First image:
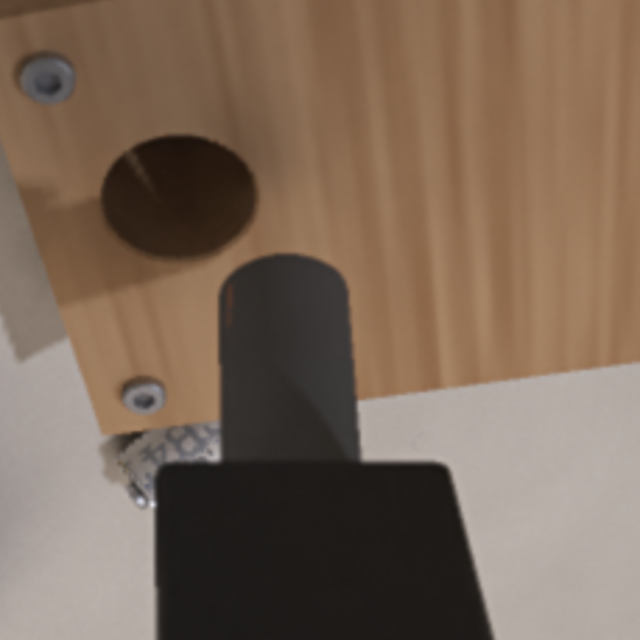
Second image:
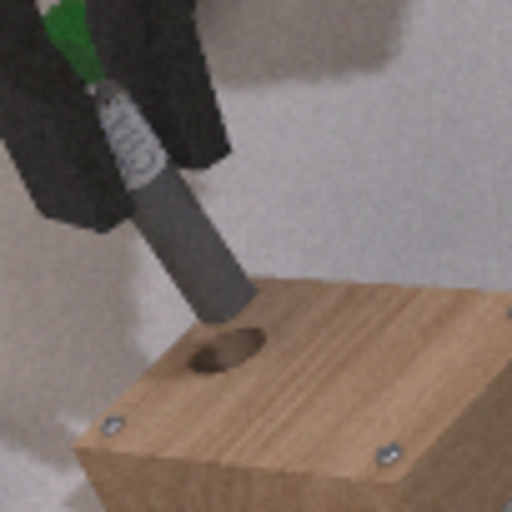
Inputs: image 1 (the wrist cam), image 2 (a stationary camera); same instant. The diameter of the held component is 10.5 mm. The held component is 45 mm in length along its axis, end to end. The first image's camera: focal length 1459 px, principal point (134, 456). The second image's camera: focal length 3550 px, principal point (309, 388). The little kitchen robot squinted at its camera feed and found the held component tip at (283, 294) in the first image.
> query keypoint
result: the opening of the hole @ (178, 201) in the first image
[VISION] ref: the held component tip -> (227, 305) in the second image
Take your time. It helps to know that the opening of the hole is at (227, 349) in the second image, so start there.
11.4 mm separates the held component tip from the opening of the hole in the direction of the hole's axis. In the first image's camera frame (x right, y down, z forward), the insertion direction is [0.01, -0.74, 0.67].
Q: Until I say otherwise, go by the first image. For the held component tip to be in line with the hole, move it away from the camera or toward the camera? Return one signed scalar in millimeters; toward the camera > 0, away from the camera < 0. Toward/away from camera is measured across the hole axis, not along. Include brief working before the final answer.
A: The first image: tip at (283, 294), hole at (178, 201)
The second image: tip at (227, 305), hole at (227, 349)
Let g be the gap along the axis, d the offset away from the first image's camera, and s the offset to the right in the first image
s ≈ 8.4 mm
In the first image it looks 7.6 mm out along the axis: 0.62 g + 0.79 d - 0.04 s = 7.6
In the second image it looks 6.5 mm out along the axis: 0.89 g - 0.23 d - 0.4 s = 6.5
Solving: g = 11.4 mm, d = 1.1 mm
=> 1.1

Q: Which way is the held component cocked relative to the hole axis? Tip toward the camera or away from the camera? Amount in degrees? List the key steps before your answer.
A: If it were straight, the held component would be seen about 42° from end-on
It's seen about 48° from end-on
Its back end leans 48 - 42 = 6° away from the camera, so its tip points toward the camera
=> Toward, 6 degrees
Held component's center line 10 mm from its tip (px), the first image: (287, 391)
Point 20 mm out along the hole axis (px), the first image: (179, 364)
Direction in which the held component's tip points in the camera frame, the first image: [0.03, -0.82, 0.58]
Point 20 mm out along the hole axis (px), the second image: (179, 252)
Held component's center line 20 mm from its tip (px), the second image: (166, 213)
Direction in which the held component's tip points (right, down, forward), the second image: [0.47, 0.72, 0.51]
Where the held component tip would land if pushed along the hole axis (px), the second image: (255, 360)
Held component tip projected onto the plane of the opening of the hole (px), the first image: (275, 206)

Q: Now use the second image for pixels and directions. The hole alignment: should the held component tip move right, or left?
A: Left

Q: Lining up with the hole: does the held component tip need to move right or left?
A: Left
